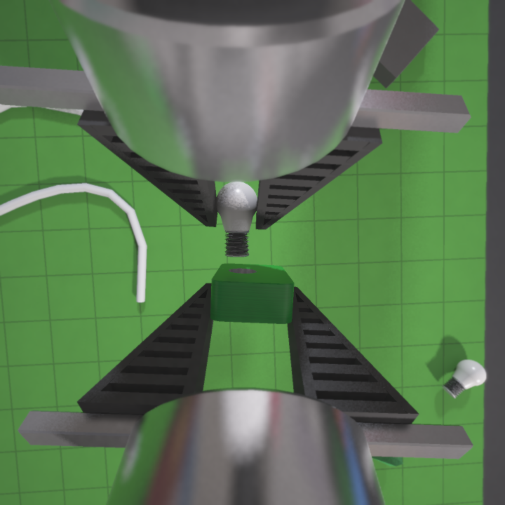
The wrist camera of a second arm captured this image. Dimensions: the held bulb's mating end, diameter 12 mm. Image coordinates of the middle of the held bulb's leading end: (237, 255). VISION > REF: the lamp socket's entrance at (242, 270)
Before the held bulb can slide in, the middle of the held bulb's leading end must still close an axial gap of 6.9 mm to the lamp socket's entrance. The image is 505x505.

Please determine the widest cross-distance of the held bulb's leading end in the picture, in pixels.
24 px
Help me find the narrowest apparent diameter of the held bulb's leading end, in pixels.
3 px
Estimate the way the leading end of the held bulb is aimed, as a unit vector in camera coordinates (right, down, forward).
[0.00, 0.99, 0.12]
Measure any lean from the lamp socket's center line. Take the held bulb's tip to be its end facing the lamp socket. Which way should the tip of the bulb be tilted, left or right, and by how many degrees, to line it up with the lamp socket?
Left, 2.5 degrees
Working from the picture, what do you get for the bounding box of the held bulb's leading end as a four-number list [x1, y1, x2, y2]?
[224, 254, 249, 257]
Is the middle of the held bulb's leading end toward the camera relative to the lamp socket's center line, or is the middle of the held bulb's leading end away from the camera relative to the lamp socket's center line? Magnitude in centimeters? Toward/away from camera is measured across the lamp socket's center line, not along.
Unclear from this view: somewhere between 0.3 cm toward and 0.9 cm away. I'd look again from closer, or from another side.
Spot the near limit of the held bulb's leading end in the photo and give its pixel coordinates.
(236, 257)
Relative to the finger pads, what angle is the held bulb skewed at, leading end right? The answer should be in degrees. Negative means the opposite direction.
+3.0
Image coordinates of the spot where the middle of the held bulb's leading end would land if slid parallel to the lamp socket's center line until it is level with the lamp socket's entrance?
(236, 270)
